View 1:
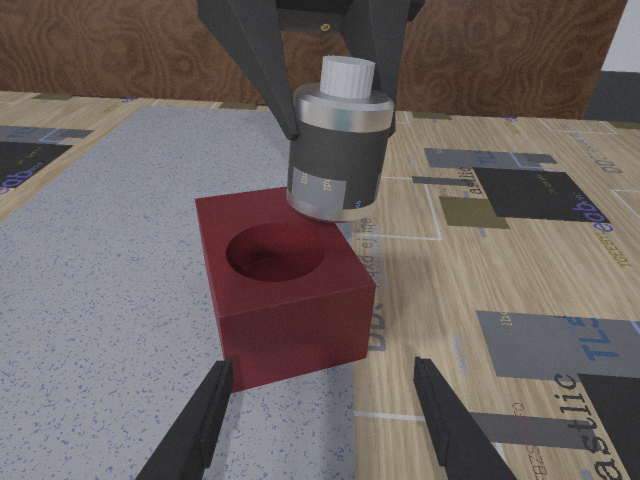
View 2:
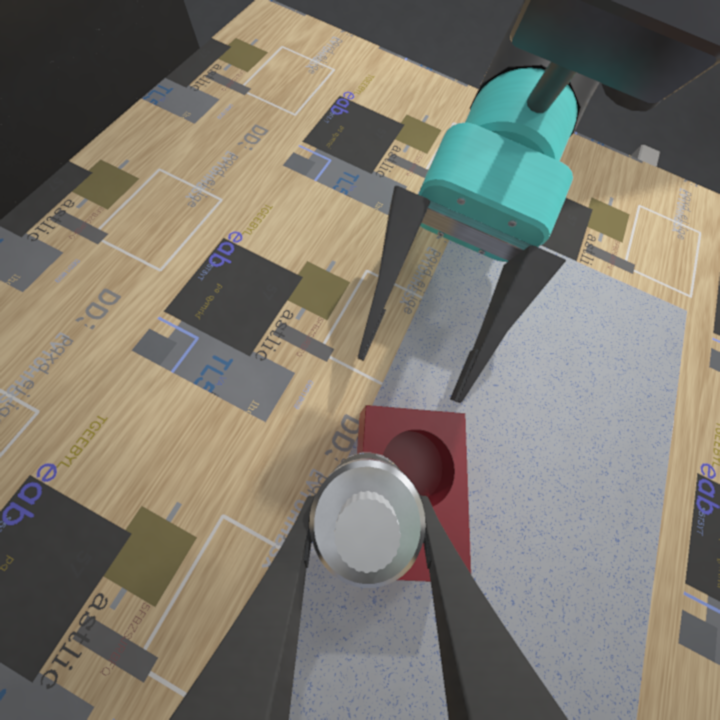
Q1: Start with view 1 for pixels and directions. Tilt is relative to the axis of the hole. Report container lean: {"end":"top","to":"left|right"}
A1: {"end":"top","to":"right"}
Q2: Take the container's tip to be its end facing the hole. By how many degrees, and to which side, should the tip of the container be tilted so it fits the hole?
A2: 5° to the right
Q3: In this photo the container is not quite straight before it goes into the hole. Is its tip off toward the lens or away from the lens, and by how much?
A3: Toward the lens, 5°
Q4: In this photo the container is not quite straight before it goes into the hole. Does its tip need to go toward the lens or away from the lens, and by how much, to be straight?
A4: Away from the lens, 5°
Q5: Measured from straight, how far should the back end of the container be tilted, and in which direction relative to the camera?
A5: 5°, toward the camera
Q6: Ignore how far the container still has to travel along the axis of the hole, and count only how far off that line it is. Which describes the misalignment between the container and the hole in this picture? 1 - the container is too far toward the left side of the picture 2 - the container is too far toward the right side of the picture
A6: 2
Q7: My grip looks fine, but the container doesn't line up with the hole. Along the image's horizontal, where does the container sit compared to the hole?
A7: To the right of it.
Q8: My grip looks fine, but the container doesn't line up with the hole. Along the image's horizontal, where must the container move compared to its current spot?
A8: To the left of it.
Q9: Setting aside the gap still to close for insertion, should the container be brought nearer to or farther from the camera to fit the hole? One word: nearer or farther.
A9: nearer
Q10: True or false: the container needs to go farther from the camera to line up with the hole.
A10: False
